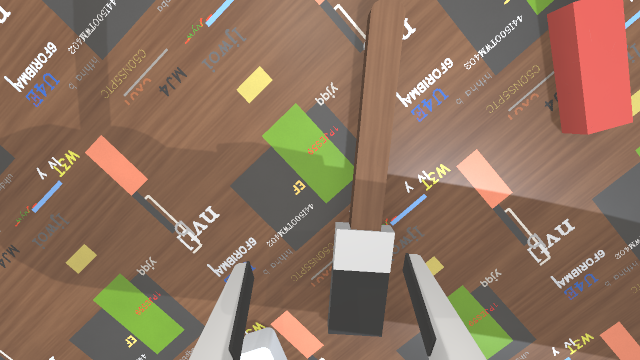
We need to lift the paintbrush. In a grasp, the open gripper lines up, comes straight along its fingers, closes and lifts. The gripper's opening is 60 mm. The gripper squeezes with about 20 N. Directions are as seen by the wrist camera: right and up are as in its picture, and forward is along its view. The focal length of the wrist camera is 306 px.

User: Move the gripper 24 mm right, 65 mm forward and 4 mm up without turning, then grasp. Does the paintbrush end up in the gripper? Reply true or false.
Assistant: true
